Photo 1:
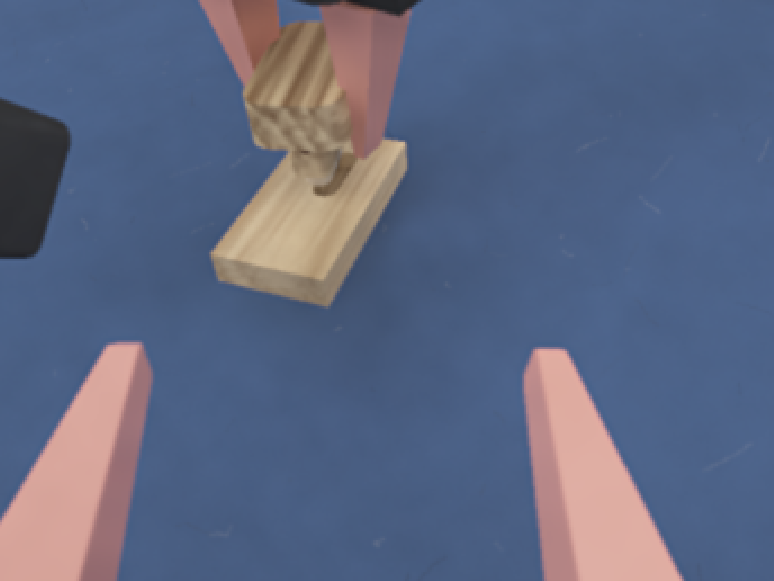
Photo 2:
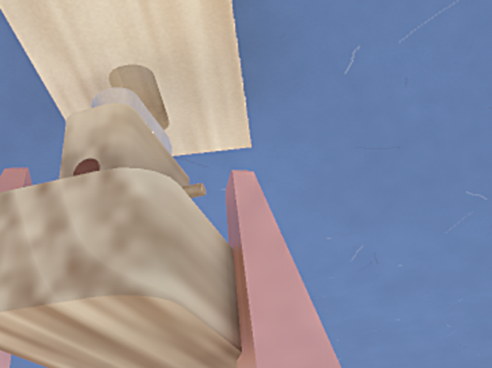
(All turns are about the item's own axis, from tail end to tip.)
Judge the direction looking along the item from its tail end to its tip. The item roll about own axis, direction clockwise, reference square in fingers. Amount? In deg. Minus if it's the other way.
-25

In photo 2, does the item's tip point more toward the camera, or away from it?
Away
